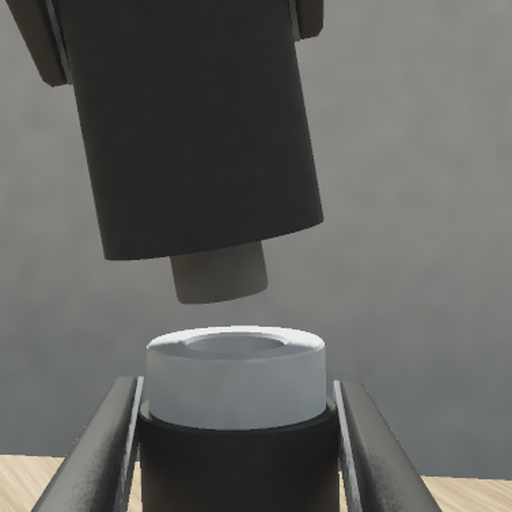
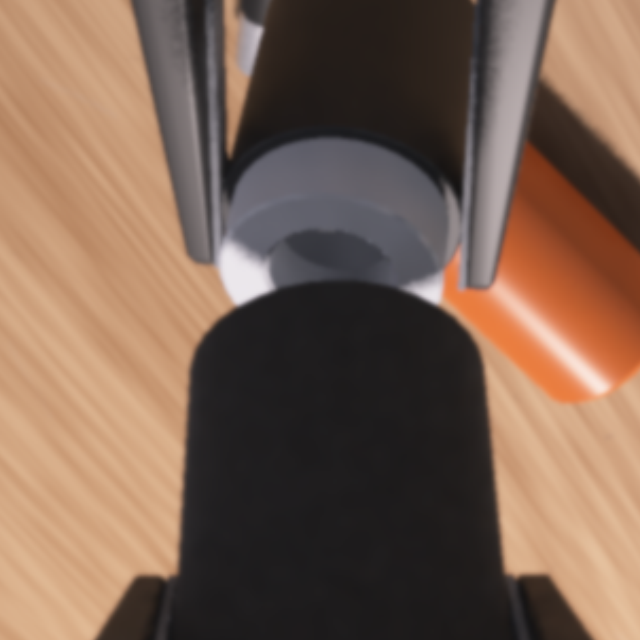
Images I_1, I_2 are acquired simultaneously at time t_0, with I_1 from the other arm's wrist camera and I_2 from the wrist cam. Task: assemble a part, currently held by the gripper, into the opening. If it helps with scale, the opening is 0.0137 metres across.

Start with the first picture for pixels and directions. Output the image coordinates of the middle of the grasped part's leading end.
(223,294)
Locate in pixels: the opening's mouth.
(234,341)
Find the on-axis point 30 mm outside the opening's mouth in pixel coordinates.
(227,122)
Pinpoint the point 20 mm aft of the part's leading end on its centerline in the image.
(198,150)
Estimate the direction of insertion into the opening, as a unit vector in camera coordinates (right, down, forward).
[0.04, 1.00, 0.08]
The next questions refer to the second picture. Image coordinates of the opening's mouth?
(329,277)
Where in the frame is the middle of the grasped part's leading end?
(334,325)
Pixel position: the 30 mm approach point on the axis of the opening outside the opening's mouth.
(289,498)
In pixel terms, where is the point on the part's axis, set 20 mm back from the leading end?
(337,475)
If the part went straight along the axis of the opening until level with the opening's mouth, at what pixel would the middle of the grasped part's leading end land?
(342,282)
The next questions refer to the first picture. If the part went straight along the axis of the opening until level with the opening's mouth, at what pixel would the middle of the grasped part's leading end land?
(224,340)
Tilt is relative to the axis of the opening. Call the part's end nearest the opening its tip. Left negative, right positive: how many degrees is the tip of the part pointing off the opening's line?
8.0°
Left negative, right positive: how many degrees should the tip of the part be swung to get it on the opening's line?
-8.0°
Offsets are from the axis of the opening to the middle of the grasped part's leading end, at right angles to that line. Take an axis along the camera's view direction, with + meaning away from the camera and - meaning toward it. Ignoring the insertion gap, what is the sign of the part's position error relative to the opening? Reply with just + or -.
+
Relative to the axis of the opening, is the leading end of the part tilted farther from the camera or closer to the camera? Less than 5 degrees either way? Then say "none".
none
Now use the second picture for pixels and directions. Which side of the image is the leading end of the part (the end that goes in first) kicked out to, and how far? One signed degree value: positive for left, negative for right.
7.9°
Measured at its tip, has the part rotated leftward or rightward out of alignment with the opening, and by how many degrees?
Leftward, 7.9°
